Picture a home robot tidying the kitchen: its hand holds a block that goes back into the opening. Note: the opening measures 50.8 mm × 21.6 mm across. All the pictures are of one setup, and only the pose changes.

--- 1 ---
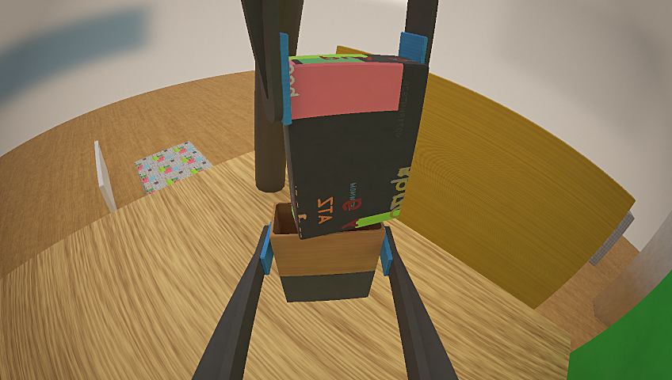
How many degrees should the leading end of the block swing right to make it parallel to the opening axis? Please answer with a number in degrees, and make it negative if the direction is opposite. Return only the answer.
0
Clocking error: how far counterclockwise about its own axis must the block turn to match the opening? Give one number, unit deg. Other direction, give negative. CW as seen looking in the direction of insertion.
-12
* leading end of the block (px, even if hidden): [345, 215]
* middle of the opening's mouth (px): [326, 215]
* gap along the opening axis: 0.4 mm

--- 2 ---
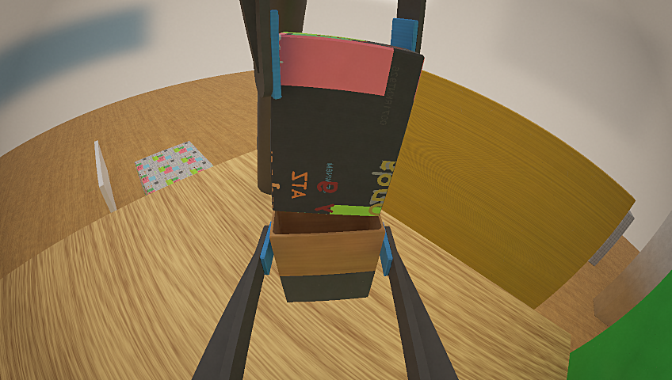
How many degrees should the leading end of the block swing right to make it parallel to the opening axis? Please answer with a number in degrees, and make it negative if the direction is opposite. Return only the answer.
6
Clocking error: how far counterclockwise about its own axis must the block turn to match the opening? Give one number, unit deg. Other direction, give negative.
2
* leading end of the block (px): [326, 200]
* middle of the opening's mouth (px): [326, 215]
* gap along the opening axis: 6.9 mm

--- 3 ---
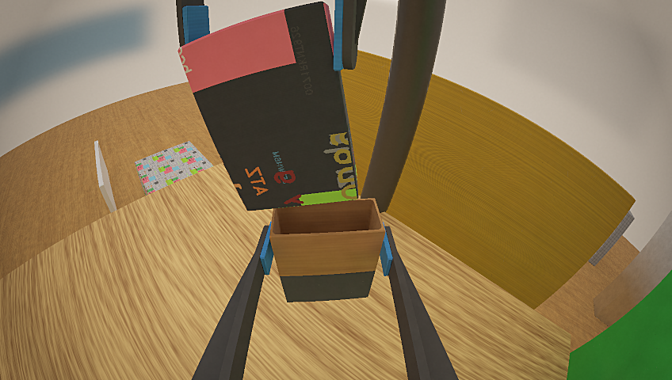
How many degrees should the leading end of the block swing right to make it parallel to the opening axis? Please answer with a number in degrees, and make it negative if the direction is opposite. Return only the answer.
-11
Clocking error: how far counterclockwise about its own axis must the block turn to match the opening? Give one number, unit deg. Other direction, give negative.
7
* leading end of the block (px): [302, 191]
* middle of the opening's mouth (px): [326, 215]
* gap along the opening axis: 15.7 mm

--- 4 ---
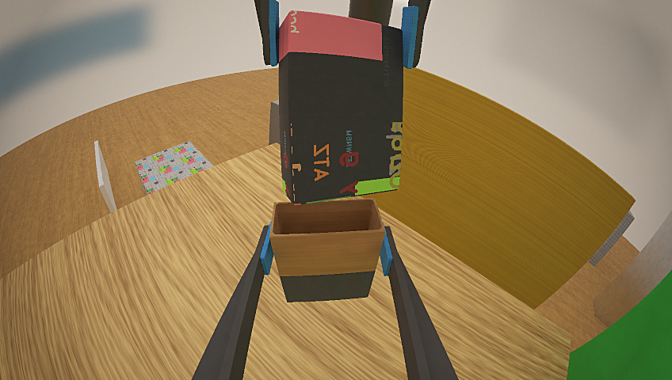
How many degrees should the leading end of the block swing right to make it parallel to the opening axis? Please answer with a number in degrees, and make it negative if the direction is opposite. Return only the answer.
-2
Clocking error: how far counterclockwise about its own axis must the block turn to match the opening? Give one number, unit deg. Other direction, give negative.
-18
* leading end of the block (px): [341, 190]
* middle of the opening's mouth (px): [326, 215]
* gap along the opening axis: 16.2 mm

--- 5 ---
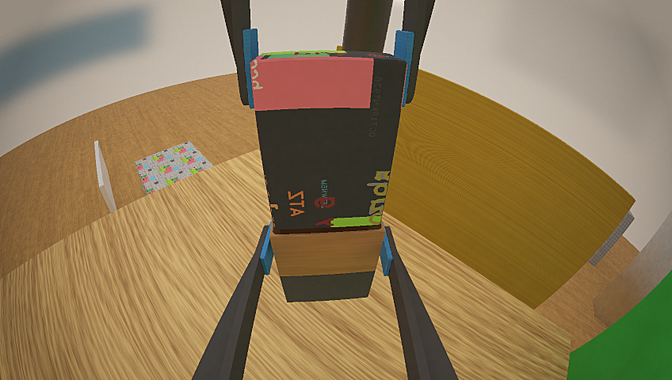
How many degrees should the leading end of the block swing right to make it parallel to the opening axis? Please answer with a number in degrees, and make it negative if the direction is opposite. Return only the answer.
0
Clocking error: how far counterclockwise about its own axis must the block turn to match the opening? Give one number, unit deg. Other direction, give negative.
0
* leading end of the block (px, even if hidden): [326, 213]
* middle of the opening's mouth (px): [326, 215]
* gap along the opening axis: 1.6 mm

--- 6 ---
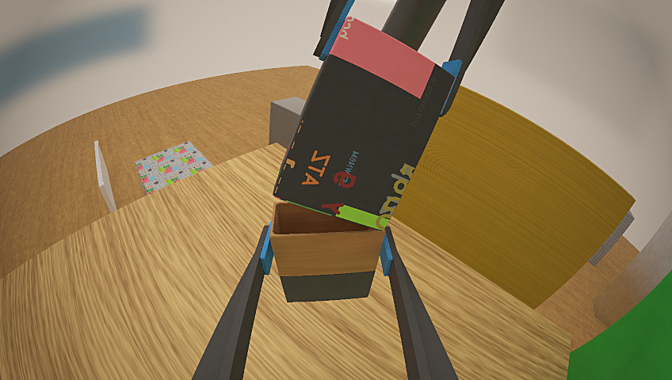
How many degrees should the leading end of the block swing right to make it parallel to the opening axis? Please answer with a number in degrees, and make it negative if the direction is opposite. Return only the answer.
22
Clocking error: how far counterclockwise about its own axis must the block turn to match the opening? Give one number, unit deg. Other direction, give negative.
0
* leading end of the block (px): [328, 206]
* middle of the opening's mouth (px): [326, 215]
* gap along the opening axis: 12.6 mm

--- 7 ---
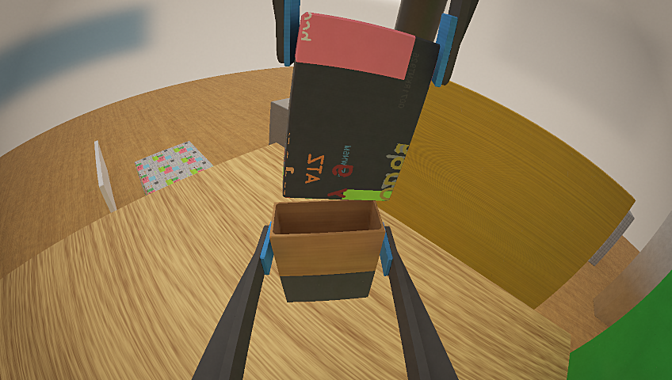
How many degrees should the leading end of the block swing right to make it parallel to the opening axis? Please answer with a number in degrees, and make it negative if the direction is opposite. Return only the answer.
9
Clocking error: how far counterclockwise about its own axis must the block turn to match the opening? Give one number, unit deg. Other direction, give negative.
-4
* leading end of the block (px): [335, 187]
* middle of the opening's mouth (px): [326, 215]
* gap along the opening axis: 13.0 mm

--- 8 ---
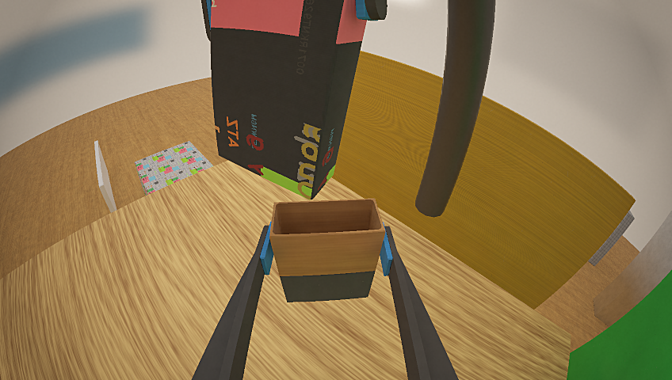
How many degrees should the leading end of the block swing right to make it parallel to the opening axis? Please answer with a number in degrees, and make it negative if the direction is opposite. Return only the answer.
7
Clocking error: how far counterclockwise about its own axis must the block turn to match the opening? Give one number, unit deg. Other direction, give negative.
30
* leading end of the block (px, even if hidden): [273, 164]
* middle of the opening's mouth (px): [326, 215]
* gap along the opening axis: 27.8 mm
